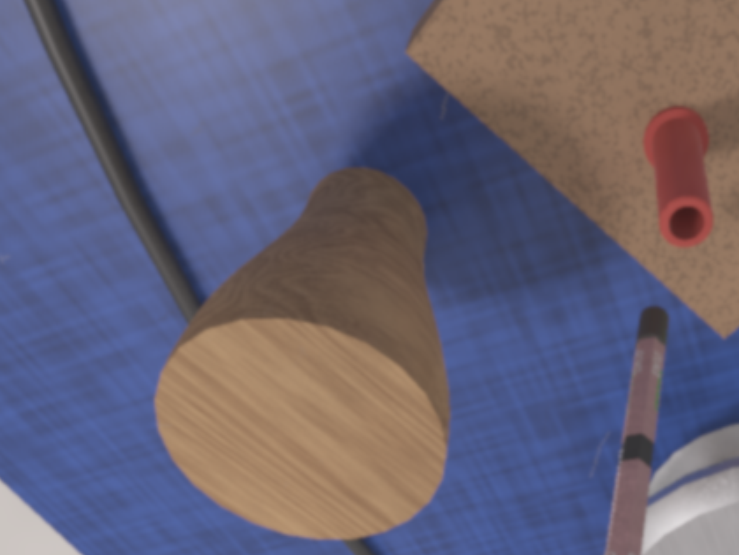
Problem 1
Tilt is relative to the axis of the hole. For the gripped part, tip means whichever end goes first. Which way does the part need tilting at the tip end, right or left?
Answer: Left
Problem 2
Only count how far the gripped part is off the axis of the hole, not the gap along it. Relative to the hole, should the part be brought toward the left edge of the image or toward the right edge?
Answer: It should be brought toward the right edge.
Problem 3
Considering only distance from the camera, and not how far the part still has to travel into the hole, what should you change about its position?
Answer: Move it closer to the camera
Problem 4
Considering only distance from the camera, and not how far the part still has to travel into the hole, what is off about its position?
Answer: It is too far from the camera
